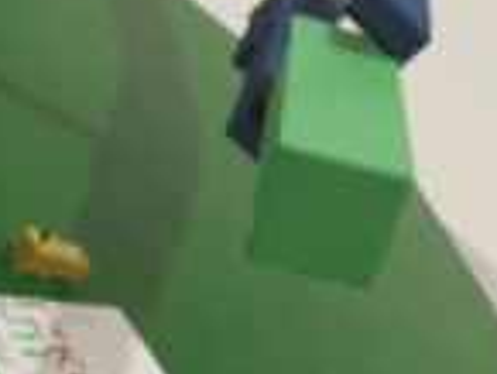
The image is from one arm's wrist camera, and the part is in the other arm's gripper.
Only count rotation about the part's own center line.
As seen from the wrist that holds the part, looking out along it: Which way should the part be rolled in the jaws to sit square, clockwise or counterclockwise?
Counterclockwise
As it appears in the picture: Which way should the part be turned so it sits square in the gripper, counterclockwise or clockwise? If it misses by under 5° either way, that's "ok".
Clockwise
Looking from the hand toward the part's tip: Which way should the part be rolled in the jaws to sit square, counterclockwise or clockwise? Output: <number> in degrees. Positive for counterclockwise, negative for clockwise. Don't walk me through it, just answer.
28
